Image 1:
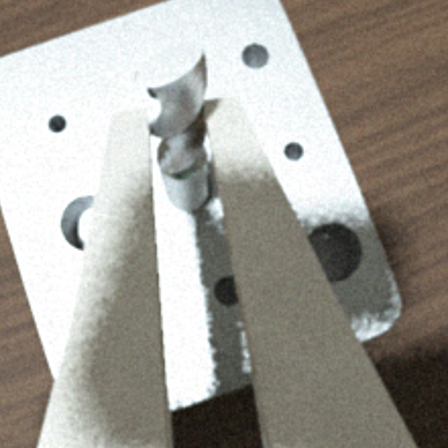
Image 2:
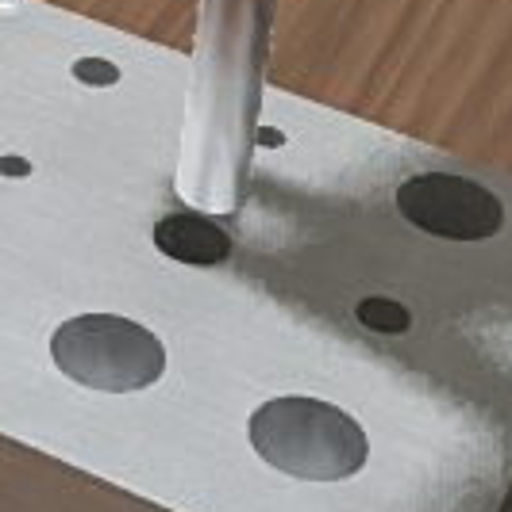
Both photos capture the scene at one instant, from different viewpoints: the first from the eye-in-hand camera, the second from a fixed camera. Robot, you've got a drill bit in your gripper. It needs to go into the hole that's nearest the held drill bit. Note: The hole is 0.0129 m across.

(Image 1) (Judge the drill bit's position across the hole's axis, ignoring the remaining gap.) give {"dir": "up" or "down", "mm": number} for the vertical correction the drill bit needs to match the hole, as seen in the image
{"dir": "up", "mm": 4}

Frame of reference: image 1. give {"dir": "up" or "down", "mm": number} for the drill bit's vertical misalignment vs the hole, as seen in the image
{"dir": "down", "mm": 4}

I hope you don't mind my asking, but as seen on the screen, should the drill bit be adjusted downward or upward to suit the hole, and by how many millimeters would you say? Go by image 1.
Upward, 4 mm

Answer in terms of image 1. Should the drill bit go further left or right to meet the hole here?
right

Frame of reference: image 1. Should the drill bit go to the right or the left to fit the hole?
It should go to the right.
